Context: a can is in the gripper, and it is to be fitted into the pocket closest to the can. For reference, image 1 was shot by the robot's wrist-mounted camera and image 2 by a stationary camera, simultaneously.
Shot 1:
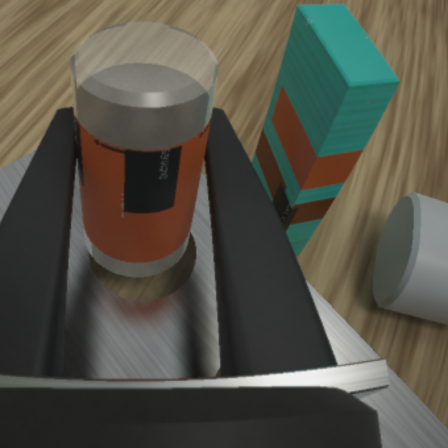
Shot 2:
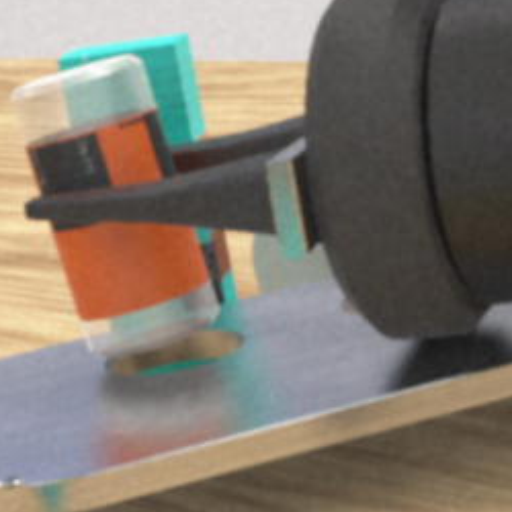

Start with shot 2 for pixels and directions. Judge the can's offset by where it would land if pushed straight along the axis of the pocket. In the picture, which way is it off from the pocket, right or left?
left

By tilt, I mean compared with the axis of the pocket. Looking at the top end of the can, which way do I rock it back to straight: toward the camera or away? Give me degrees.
Toward the camera, 5°

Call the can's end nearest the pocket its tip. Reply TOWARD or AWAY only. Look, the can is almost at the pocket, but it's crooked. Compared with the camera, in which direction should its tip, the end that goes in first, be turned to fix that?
AWAY

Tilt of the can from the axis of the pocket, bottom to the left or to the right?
Right

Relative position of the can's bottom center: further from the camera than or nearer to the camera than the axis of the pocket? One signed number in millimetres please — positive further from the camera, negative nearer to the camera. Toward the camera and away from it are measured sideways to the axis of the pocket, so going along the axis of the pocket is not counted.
-0.6

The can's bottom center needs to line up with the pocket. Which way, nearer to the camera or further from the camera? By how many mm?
Further, 0.6 mm
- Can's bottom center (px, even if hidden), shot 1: [136, 236]
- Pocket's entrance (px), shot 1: [142, 250]
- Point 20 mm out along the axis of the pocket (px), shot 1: [143, 219]
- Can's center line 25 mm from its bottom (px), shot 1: [138, 183]
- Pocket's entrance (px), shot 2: [174, 352]
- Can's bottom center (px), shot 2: [156, 337]
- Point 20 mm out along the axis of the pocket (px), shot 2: [159, 272]
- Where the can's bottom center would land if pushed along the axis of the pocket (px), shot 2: [160, 355]
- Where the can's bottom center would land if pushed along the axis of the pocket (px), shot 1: [136, 242]

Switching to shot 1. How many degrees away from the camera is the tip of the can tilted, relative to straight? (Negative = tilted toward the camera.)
-8°

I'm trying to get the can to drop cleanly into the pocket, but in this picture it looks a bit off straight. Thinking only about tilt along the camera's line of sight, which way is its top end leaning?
Away from the camera

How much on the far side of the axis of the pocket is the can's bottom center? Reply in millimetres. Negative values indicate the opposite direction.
2.8

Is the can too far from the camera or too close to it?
Too far from the camera, by 2.8 mm.
